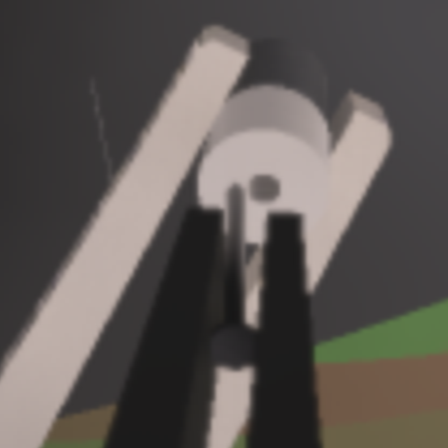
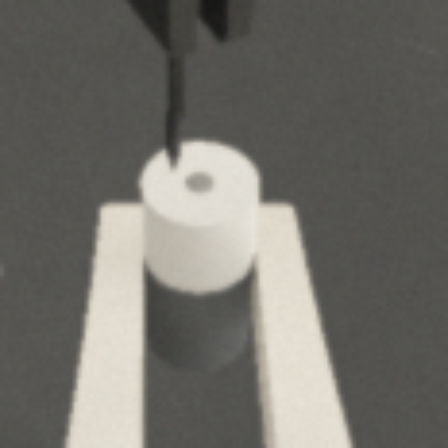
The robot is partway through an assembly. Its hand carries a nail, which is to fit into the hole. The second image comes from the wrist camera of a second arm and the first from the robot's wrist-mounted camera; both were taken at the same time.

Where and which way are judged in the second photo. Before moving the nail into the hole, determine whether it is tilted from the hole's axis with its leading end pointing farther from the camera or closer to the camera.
closer

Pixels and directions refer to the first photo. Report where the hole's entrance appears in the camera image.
(263, 189)

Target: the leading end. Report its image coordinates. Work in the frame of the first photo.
(235, 183)

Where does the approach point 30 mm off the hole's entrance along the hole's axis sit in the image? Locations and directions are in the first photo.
(248, 338)

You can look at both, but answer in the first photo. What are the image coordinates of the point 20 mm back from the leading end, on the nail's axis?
(235, 259)

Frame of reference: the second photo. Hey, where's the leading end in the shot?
(173, 171)

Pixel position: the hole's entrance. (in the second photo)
(200, 182)

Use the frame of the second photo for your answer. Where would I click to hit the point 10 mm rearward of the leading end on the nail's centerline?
(174, 110)

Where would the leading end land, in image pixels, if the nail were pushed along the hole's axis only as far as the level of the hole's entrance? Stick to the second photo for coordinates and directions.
(173, 182)

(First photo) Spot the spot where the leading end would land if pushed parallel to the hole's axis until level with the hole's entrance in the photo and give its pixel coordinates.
(236, 175)

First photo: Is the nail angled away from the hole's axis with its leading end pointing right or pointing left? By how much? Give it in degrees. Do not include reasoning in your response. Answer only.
3° left

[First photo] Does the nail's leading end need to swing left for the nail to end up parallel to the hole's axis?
no
